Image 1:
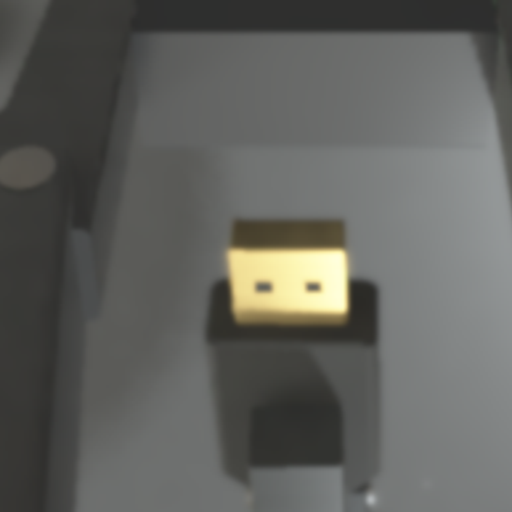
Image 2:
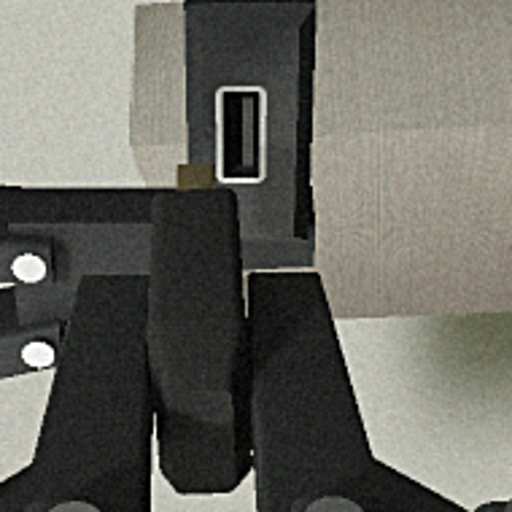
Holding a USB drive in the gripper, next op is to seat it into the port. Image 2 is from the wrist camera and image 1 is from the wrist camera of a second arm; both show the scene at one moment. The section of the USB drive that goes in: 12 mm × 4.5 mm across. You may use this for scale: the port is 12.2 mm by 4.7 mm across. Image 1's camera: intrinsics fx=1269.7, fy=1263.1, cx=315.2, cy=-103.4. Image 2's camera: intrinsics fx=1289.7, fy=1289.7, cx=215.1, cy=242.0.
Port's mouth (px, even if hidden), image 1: [317, 115]
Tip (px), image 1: [287, 233]
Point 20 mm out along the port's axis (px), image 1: [317, 251]
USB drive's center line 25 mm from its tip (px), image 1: [297, 382]
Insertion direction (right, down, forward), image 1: [0.00, -0.85, -0.52]
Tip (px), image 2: [198, 207]
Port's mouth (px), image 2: [241, 135]
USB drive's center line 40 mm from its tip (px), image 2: [202, 424]
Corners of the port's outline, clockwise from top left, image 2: [221, 91], [260, 91], [259, 177], [222, 178]
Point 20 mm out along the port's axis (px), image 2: [242, 222]
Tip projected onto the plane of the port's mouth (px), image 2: [200, 157]
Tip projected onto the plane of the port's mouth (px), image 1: [286, 149]
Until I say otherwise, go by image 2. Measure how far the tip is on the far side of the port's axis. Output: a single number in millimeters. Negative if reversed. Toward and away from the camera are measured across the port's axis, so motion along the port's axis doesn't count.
+3.2
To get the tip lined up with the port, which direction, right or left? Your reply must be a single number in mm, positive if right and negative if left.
+5.1
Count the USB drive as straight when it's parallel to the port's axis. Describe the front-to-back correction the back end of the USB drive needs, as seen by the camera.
Leaning away from the camera
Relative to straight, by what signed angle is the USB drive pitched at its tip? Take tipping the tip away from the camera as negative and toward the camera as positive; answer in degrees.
-2.0°
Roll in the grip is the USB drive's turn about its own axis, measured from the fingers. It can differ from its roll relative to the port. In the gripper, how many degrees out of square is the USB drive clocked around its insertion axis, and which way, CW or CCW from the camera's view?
2.5° CCW
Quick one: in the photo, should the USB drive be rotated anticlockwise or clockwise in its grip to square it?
It should be rotated clockwise in its grip.
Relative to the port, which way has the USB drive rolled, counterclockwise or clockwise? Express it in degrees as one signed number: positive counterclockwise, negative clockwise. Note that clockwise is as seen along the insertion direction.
+2.4
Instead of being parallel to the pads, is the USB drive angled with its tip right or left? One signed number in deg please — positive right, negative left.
0.0
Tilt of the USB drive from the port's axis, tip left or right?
Left
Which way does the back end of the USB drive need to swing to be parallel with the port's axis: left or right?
Left
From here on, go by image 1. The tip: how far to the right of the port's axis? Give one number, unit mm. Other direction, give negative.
-3.2
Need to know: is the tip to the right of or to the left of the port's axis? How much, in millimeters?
Left, 3.2 mm
